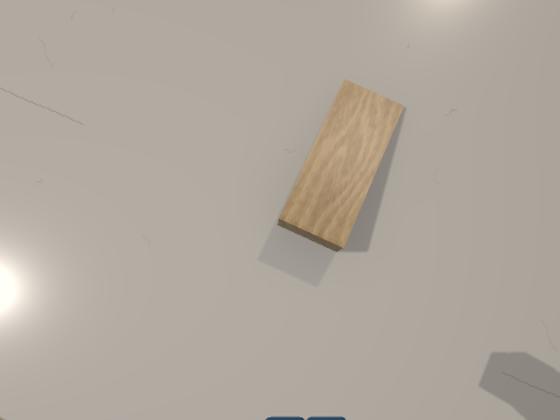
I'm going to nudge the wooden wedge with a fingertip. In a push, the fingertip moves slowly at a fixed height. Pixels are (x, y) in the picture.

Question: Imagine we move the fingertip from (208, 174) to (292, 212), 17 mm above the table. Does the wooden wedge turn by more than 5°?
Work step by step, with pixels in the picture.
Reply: In the picture, it goes mostly right.
The center of mass is at (333, 181). Projected to the push's height, it's at (336, 177).
The push's line passes below the center of mass.
Pushing right, below the center of mass, turns it counterclockwise.
Answer: Yes
